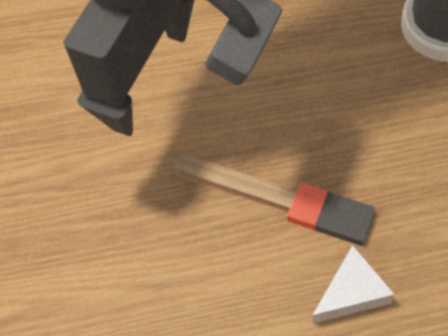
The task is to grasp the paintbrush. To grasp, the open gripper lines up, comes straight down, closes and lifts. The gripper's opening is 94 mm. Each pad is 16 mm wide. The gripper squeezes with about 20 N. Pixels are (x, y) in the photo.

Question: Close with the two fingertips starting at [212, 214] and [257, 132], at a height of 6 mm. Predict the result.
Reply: It's held firmly, and lifts cleanly.
